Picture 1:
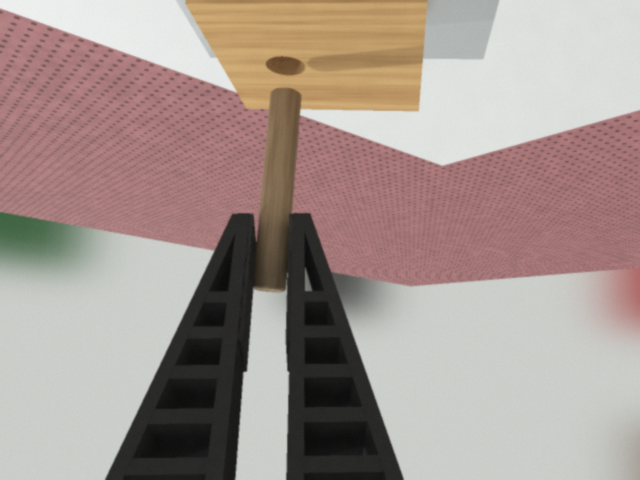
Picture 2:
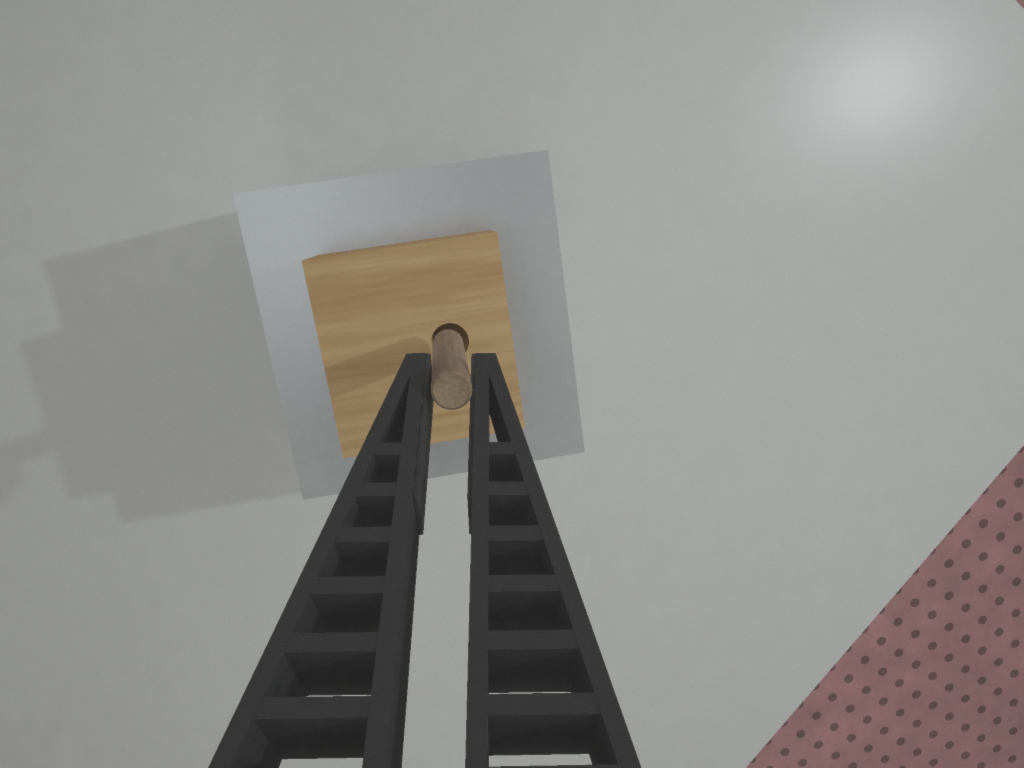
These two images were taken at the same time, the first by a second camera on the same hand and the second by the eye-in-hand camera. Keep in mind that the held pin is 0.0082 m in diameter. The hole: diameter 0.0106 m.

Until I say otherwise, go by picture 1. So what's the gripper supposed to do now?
It's lined up and straight, so slide it straight in.
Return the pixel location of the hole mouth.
(285, 66)
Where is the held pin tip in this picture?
(286, 93)
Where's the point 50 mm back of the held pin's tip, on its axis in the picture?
(269, 283)
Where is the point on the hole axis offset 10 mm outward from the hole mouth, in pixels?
(282, 101)
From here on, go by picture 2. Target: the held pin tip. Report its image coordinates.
(448, 344)
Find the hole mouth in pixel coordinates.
(450, 341)
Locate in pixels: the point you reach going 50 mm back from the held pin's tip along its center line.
(451, 388)
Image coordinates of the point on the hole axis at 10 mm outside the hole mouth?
(450, 348)
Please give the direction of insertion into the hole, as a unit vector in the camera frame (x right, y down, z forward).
[-0.10, -0.23, 0.97]
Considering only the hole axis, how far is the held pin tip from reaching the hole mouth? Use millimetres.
7.3 mm
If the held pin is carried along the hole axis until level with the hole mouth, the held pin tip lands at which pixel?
(447, 339)
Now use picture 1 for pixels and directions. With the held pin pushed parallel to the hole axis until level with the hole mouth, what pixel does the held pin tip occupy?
(288, 67)
